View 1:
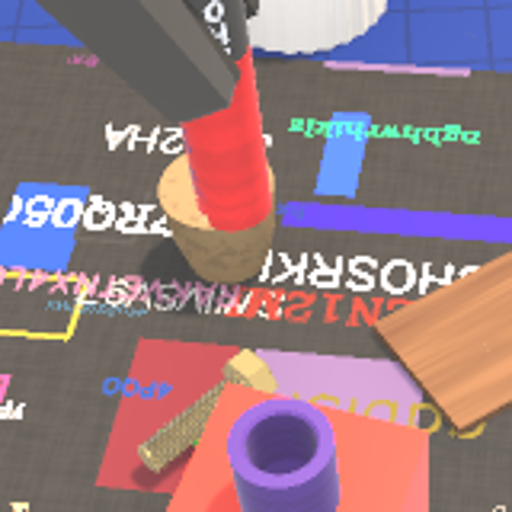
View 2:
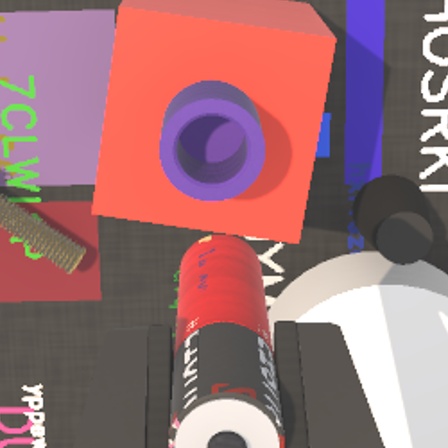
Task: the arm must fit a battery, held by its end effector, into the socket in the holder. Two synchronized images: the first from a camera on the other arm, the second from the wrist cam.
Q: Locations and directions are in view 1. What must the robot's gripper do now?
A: It's lined up and straight, so push it straight in.
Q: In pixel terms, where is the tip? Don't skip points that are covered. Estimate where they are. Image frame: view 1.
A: (235, 205)
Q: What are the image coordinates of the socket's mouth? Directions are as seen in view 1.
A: (280, 442)
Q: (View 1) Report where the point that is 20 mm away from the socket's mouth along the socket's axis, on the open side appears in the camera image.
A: (268, 375)
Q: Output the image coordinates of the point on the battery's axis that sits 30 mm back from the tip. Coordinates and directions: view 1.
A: (204, 31)
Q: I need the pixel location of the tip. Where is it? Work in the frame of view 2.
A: (220, 272)
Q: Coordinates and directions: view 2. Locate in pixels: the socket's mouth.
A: (212, 150)
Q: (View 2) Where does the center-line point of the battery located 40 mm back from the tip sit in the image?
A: (226, 425)
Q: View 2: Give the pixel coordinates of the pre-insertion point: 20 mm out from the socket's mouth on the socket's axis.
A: (213, 181)
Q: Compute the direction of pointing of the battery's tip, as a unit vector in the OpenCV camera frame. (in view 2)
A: [0.04, -0.25, 0.97]
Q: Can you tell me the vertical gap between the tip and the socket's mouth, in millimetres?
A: 60.3 mm
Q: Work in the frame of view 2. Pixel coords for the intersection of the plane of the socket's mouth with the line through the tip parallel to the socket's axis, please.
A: (214, 152)
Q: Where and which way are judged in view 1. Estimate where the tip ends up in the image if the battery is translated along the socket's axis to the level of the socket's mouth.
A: (278, 443)
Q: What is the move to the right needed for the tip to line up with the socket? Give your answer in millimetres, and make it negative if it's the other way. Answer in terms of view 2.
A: -0.4
